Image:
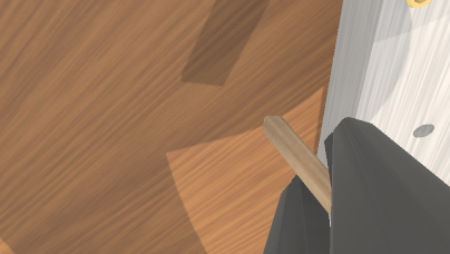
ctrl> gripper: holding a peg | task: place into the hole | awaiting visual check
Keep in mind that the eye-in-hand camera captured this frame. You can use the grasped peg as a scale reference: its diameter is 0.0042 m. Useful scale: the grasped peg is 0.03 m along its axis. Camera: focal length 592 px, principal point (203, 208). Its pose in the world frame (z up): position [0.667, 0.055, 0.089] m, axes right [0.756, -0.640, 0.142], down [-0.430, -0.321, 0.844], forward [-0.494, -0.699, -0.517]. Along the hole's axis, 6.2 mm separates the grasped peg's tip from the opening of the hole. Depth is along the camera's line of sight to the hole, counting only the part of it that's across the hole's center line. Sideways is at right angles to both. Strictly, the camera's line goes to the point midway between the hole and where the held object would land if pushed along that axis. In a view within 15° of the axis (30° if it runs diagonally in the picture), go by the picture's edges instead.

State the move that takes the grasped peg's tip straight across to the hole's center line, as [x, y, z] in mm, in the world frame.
[16.6, -37.0, 0.0]
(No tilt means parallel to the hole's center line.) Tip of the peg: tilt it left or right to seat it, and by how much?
Right by 18.7°
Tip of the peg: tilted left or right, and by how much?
Left by 18.7°
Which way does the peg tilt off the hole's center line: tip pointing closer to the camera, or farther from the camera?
Farther
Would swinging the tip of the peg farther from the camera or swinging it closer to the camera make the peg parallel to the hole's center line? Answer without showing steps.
Closer
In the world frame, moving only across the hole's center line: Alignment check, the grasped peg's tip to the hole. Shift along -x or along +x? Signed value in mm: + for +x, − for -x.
+16.6
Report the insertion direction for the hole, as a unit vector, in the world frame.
[0.00, 0.00, -1.00]
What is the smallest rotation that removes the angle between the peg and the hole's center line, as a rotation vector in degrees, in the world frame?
[2, -20, 0]
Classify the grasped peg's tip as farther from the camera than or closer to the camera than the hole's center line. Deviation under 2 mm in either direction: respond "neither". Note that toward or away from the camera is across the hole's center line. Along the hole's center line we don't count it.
Closer
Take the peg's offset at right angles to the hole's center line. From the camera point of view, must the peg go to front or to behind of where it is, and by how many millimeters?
To behind, 30.7 mm
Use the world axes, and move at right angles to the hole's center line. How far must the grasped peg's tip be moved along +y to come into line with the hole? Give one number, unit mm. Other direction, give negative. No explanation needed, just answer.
-37.0
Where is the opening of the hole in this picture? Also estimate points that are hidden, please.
(423, 130)
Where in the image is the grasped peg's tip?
(267, 118)
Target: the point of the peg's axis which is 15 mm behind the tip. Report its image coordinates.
(309, 168)
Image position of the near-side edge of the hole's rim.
(422, 125)
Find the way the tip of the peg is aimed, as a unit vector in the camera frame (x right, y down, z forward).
[-0.37, -0.63, 0.68]
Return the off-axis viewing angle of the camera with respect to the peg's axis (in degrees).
43.9
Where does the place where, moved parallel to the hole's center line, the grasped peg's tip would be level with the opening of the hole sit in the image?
(260, 92)
